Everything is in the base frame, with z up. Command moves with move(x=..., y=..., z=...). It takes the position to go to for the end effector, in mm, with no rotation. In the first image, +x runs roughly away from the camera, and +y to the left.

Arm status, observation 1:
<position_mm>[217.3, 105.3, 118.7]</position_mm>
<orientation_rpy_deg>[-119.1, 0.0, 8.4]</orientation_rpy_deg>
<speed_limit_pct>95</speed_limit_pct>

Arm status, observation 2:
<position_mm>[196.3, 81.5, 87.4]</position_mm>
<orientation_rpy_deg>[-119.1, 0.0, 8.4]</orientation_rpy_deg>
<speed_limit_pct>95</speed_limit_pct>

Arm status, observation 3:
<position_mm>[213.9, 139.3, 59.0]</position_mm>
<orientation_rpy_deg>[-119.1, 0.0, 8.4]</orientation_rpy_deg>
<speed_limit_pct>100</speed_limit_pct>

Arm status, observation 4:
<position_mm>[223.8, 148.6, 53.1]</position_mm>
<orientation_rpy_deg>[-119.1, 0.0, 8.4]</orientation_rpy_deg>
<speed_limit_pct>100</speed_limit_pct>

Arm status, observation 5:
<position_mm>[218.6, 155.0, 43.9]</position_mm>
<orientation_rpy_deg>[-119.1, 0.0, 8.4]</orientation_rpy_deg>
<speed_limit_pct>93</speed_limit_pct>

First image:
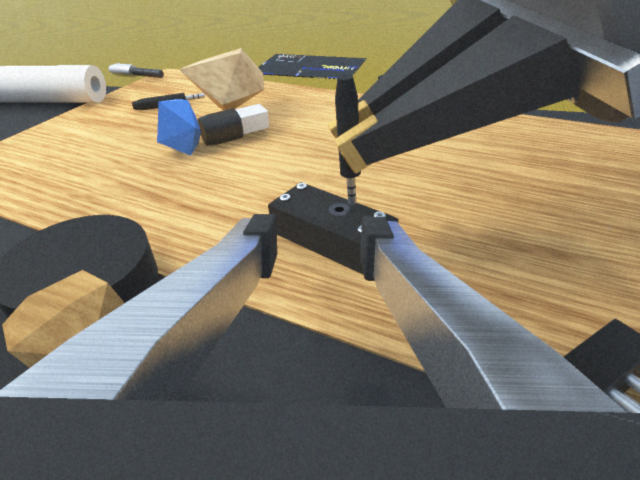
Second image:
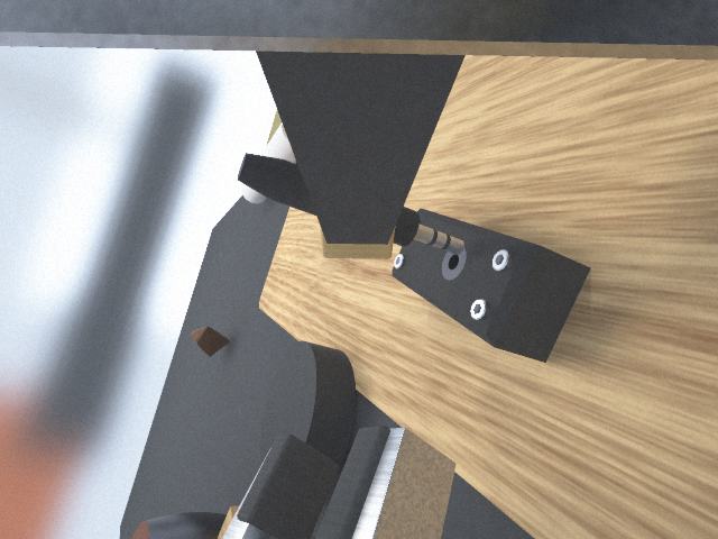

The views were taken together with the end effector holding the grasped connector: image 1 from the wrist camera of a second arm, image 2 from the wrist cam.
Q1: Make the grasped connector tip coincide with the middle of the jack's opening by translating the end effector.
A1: move(x=218.1, y=160.3, z=41.5)
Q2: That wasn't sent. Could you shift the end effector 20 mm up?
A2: move(x=218.6, y=155.0, z=63.9)
